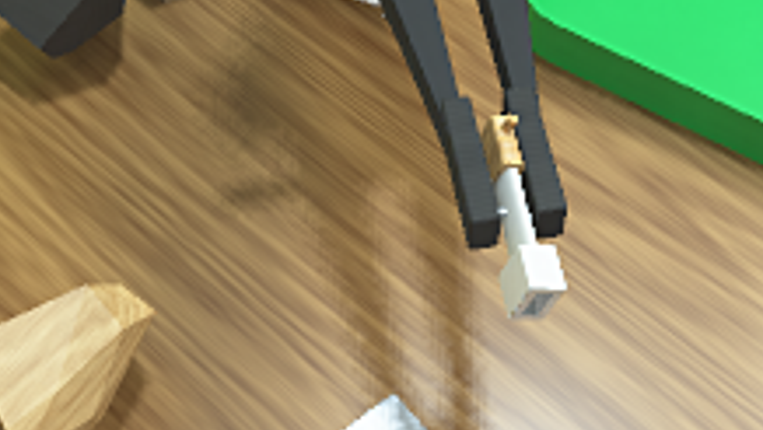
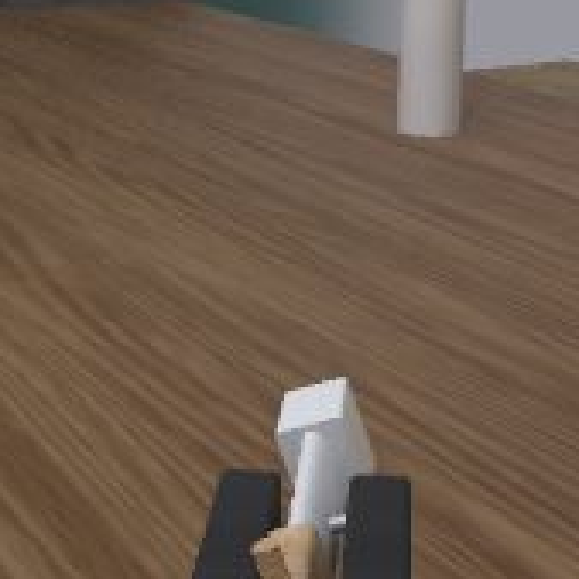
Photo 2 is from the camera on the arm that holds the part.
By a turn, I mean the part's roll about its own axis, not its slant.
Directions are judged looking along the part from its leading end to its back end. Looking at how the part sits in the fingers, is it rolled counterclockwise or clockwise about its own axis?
clockwise
